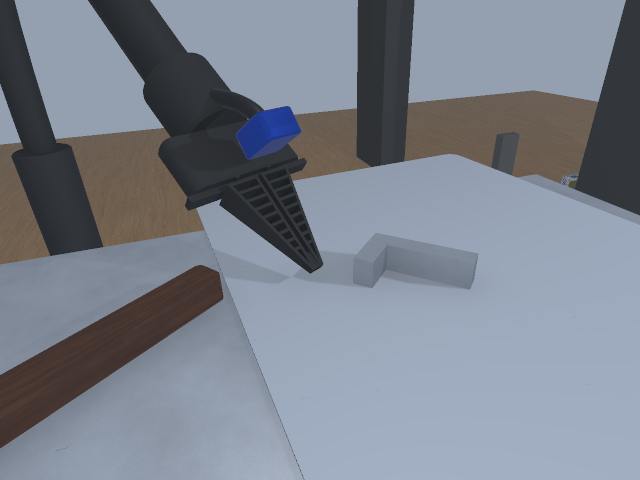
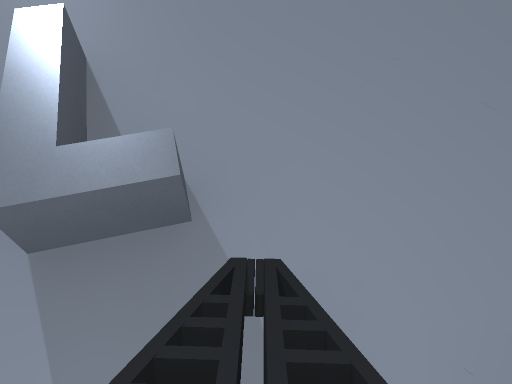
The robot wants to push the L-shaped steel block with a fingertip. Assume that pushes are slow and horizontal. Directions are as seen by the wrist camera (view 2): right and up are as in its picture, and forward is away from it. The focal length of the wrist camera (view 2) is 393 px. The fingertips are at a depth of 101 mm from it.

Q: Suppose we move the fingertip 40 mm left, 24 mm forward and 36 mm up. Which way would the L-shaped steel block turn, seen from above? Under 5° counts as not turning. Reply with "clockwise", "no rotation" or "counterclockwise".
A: counterclockwise

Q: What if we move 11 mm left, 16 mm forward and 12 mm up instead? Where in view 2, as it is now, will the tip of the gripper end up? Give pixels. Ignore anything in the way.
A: (219, 219)

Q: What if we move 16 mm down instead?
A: (253, 330)

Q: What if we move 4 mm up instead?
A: (255, 253)

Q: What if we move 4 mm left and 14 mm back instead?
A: (235, 282)

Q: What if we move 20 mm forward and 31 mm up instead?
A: (254, 157)

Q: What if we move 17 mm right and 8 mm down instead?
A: (320, 301)

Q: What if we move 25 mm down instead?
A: (255, 365)
